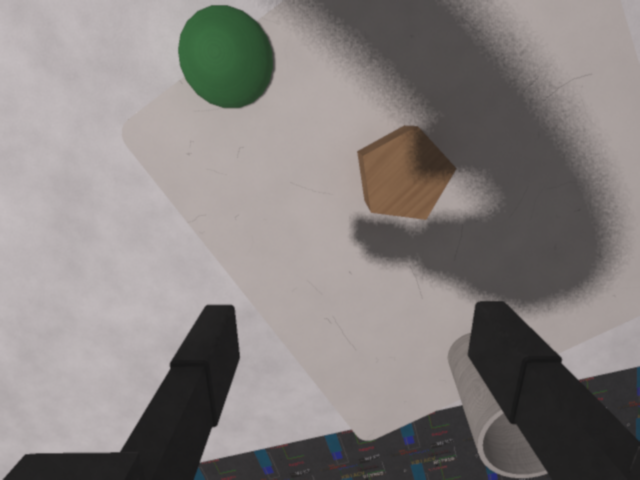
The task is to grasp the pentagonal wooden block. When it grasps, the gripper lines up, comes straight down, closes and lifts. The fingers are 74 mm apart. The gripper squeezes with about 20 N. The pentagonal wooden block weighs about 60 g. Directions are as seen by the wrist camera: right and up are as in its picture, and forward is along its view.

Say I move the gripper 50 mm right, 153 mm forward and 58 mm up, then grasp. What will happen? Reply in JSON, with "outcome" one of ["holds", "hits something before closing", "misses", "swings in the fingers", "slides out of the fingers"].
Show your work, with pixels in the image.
Open fingertips: (351, 202) and (447, 200)
Their height above the table: 11 mm
Way in: clear.
The fingers overlap it by 26 mm from their tips.
Width at the pads: 48 mm
Once gripped, the pads press on it about 20° from head-on.
Weight: about 60 g
Center of mass: (400, 173), 23 mm horizontally from the middle of where it's gripped
The pads can hold that.
Answer: {"outcome": "holds"}

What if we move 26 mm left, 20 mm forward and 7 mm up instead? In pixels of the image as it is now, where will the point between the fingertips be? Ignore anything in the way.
(279, 299)

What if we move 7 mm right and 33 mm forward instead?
(362, 309)
